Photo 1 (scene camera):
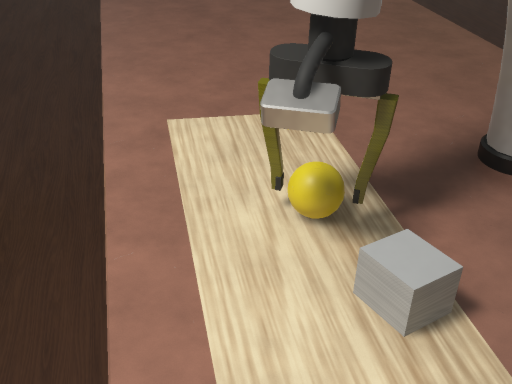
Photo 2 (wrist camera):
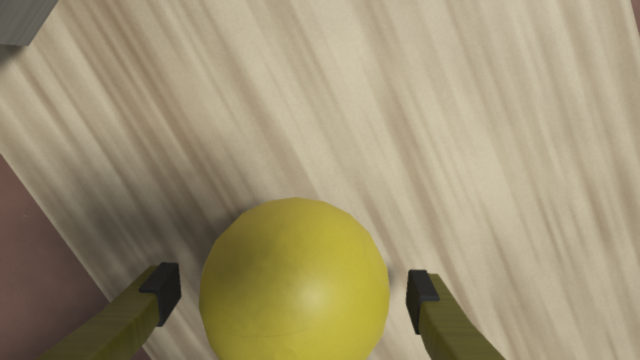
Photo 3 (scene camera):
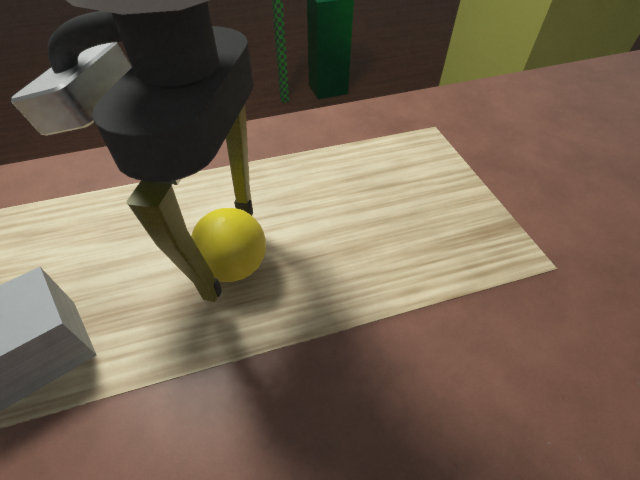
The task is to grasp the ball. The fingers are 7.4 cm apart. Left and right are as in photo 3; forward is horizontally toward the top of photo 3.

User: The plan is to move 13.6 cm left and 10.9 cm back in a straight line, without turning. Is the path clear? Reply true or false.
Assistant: false
